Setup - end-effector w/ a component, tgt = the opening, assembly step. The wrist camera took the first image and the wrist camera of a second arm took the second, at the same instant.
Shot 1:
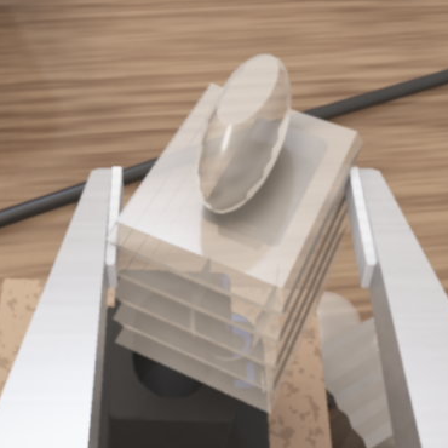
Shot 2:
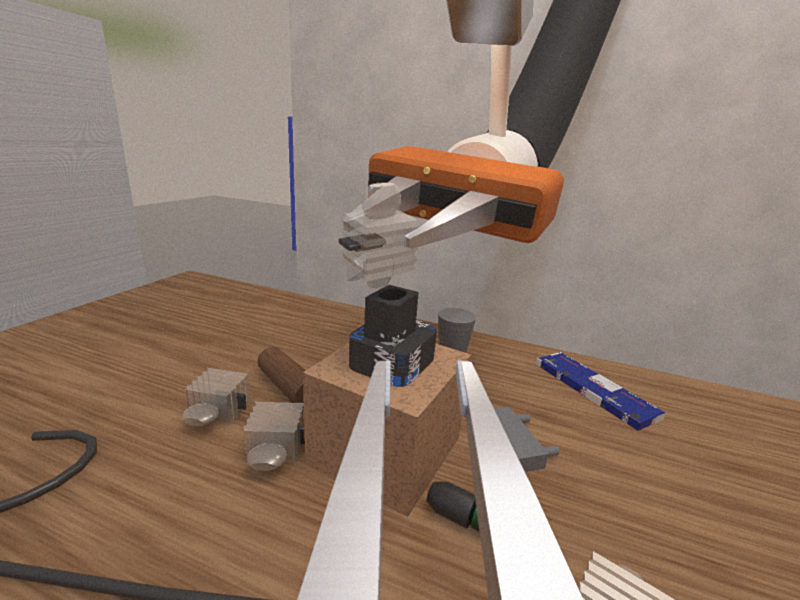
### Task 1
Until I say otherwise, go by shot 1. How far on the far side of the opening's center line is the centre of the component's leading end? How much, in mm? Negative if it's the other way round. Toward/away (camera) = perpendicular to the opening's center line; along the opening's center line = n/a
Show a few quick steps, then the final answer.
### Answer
Shot 1: bottom at (232, 330), opening at (172, 340)
Shot 2: bottom at (377, 284), opening at (392, 294)
Let g be the gap along the axis, d the offset away from shot 1's camera, and s the offset to the right in shot 1
s ≈ 9.8 mm
In shot 1 it looks 3.0 mm out along the axis: 0.42 g + 0.91 d - 0.06 s = 3.0
In shot 2 it looks 5.1 mm out along the axis: 0.93 g - 0.27 d + 0.23 s = 5.1
Solving: g = 3.7 mm, d = 2.2 mm
Answer: 2.2

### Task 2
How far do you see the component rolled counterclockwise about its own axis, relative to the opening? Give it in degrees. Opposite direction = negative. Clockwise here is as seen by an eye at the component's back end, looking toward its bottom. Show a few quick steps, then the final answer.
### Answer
Across its bottom, its midline runs from (211, 321) to (253, 339)
Matched to the opening, that would run from (209, 330) to (254, 330)
So it's rolled about 26° clockwise
Answer: -26

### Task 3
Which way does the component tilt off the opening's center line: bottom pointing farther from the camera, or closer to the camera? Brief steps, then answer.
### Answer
Bottom at (232, 330)
50 mm back along its center line: (245, 127)
If it were straight, that would be at (273, 161)
The difference has a component of 30.2 px farther from the camera
At about 5.94 px/mm, that's 30.2 / 5.94 = 5.1 mm
Its back end leans asin(5.1 / 50) = 6° that way, so its bottom points closer to the camera
Answer: Closer

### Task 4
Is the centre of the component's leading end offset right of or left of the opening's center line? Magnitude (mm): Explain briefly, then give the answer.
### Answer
Bottom at (232, 330), opening at (172, 340)
Gap along the axis ≈ 3.8 mm
Pushed straight in, it lands at (229, 340)
Its miss has a component of 56.1 px right
Scale that way ≈ 5.72 px/mm
Offset = 56.1 / 5.72 = 9.8 mm
Answer: 9.8 mm right

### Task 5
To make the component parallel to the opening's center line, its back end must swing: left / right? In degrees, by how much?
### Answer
5° right

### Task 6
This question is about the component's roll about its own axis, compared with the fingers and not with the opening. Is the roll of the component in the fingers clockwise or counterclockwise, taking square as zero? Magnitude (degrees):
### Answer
26° clockwise

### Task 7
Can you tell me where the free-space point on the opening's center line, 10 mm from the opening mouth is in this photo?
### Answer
(176, 314)

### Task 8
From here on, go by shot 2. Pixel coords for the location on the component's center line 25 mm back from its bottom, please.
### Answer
(379, 244)

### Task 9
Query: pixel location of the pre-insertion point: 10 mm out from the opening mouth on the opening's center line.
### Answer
(393, 277)

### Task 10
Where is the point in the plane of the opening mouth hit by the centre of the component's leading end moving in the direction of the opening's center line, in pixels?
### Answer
(377, 290)
